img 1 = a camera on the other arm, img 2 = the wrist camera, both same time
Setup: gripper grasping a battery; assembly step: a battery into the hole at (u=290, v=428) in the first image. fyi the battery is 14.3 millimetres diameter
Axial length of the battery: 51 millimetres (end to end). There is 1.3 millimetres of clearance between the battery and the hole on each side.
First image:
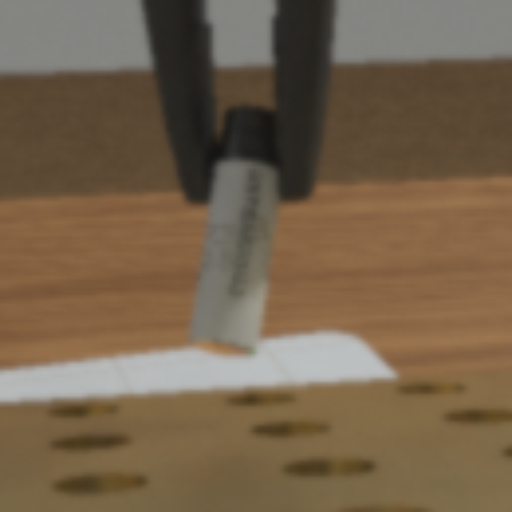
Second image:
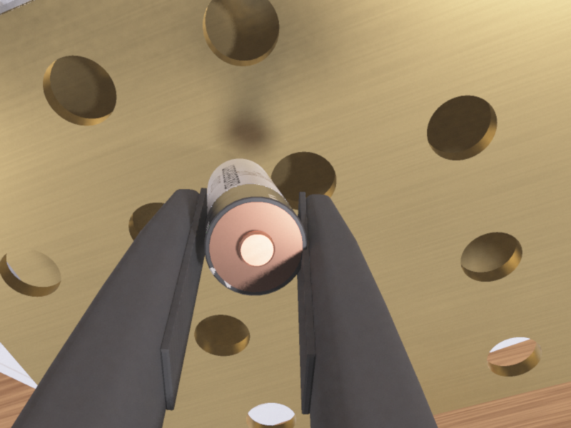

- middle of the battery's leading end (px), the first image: (222, 350)
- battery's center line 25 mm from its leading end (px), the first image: (240, 232)
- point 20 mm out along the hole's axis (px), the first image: (287, 330)
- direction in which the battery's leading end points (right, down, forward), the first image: [-0.15, 0.99, -0.06]
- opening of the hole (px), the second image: (303, 181)
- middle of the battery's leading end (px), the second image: (239, 190)
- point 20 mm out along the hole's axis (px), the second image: (306, 223)
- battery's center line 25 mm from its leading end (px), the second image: (245, 212)
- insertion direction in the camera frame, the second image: [-0.01, -0.51, 0.86]
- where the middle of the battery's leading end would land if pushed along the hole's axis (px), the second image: (243, 160)
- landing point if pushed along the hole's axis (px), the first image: (225, 423)
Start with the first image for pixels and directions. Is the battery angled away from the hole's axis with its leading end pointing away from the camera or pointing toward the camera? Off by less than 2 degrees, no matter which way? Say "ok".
toward
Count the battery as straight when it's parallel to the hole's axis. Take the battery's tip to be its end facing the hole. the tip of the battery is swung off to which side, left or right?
left
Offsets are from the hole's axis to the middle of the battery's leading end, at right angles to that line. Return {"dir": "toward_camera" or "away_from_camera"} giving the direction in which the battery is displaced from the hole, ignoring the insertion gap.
{"dir": "away_from_camera"}
